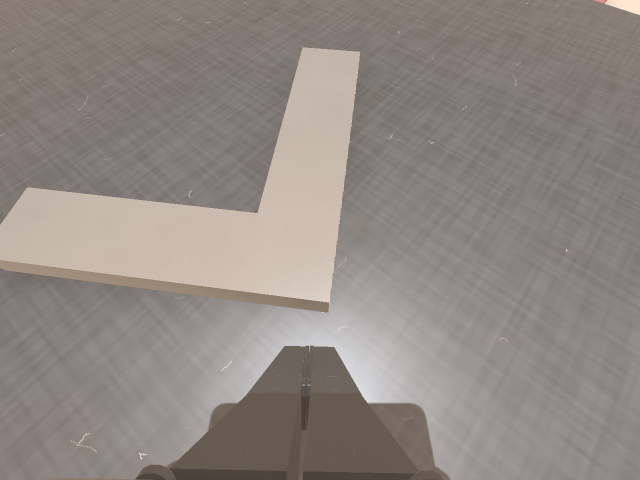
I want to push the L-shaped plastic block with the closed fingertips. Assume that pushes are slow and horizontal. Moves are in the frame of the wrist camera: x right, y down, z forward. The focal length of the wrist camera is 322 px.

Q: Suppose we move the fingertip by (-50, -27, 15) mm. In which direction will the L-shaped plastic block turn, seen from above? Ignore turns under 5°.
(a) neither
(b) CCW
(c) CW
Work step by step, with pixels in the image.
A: The push goes from (309, 364) to (166, 270).
In the image, it goes mostly left.
The center of mass is at (246, 185).
The push's line passes below the center of mass.
Pushing left, below the center of mass, turns it clockwise.
Answer: c

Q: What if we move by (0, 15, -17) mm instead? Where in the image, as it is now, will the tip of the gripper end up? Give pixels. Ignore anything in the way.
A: (308, 450)

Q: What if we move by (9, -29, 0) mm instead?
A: (338, 267)
